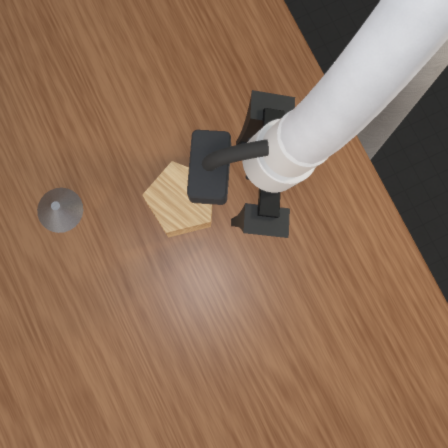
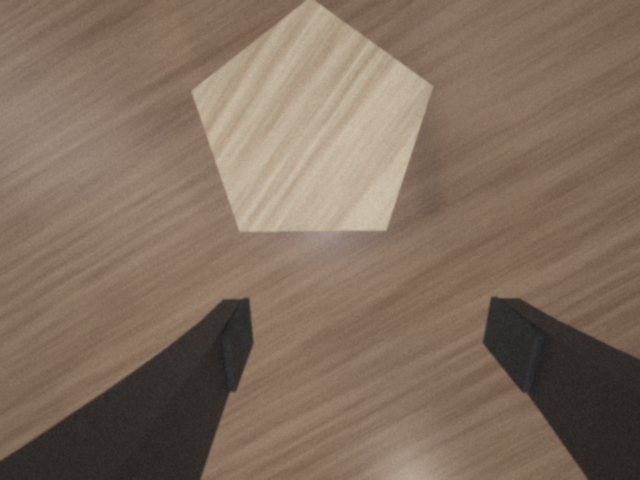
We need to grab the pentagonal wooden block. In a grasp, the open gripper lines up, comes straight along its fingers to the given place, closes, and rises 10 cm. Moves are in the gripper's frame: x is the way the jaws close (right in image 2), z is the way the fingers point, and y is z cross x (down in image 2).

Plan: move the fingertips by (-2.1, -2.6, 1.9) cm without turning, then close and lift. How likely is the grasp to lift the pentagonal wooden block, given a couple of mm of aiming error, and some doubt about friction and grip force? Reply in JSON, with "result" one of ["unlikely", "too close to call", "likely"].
{"result": "likely"}

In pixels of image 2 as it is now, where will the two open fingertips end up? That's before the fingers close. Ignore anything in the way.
(200, 229) and (410, 227)

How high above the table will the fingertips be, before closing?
2.0 cm
